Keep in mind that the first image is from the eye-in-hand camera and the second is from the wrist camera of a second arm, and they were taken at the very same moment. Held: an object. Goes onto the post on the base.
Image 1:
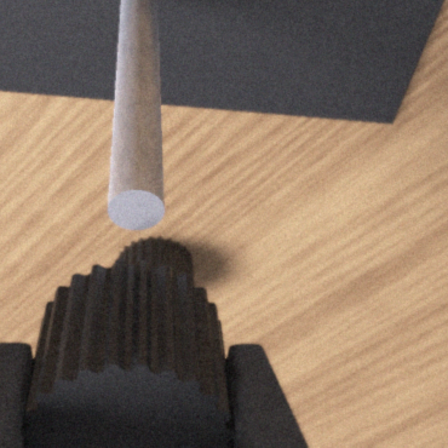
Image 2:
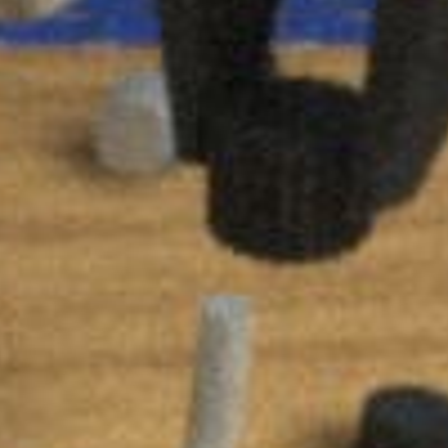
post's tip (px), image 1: [136, 210]
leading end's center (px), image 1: [131, 330]
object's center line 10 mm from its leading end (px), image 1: [129, 398]
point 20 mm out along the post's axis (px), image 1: [134, 356]
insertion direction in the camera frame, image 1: [-0.01, -0.59, 0.81]
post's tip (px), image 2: [229, 308]
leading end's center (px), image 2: [288, 222]
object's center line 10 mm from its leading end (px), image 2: [293, 152]
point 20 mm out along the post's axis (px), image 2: [249, 158]
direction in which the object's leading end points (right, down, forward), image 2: [0.03, 0.72, 0.70]
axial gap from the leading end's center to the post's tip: 9 mm
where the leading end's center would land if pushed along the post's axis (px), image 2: [279, 281]
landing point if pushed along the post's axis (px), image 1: [132, 275]

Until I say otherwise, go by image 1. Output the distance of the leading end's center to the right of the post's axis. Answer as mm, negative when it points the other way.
0

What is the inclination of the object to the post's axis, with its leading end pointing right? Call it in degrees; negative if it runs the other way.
1

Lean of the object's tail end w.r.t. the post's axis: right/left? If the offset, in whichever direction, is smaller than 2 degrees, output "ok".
ok

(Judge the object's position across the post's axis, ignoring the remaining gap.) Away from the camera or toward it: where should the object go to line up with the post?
Toward it

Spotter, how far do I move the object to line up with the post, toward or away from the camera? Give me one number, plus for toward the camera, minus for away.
+12 mm

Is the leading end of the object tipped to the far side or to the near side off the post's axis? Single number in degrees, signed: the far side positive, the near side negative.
10

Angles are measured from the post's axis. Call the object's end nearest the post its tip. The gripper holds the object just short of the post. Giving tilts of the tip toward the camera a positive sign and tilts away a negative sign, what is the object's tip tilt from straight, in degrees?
-10°

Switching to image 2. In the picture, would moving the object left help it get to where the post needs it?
Yes

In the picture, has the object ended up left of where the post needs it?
No

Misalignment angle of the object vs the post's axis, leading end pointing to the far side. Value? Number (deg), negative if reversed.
9
